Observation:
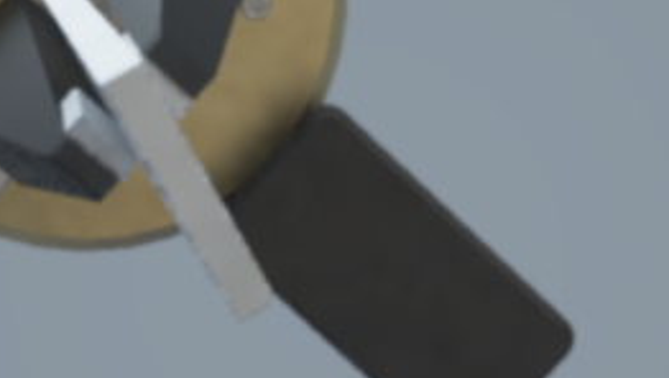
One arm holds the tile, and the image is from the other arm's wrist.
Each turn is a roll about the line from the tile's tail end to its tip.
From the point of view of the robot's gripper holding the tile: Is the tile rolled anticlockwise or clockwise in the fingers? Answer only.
Anticlockwise
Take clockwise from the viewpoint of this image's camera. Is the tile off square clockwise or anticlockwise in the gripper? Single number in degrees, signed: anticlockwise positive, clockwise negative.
-19
